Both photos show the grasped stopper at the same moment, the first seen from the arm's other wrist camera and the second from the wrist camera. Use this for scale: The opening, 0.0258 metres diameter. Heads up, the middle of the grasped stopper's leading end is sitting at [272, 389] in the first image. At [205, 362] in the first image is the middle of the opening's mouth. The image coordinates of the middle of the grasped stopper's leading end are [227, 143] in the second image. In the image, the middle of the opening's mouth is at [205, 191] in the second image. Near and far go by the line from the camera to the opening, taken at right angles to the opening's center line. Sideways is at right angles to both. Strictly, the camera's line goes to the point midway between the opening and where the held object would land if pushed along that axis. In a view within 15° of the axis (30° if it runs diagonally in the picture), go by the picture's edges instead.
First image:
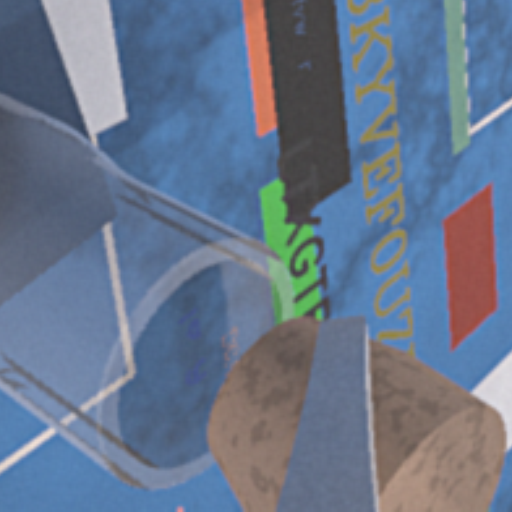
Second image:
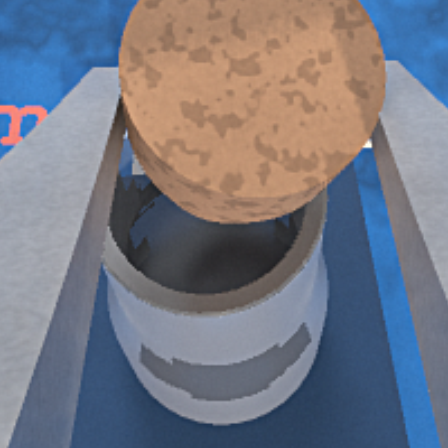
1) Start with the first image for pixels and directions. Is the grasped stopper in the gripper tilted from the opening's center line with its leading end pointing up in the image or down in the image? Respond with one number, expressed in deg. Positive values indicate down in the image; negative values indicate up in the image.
-7
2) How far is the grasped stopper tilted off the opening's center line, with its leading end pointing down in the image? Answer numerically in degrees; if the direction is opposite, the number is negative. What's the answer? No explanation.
-7
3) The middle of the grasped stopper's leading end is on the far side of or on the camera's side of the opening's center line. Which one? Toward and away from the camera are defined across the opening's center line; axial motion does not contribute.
Far side
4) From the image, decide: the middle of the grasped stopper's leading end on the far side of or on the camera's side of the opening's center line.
Far side
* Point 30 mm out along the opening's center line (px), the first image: [387, 473]
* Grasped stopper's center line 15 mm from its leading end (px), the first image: [356, 461]
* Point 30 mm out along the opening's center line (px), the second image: [193, 96]
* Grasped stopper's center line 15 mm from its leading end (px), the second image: [241, 102]
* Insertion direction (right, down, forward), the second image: [0.03, 0.50, 0.87]
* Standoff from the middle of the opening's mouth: 7.8 mm
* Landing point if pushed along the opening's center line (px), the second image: [228, 166]
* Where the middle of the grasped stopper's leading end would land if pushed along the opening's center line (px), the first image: [230, 364]
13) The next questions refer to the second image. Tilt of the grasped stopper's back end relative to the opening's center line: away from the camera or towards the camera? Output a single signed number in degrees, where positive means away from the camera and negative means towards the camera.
-4
